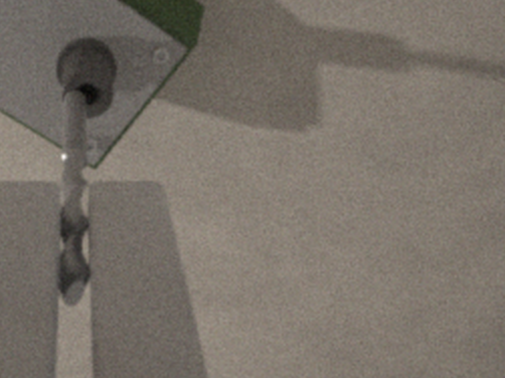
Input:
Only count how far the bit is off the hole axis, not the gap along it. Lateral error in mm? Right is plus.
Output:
-3.3 mm
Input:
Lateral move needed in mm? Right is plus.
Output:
3.3 mm
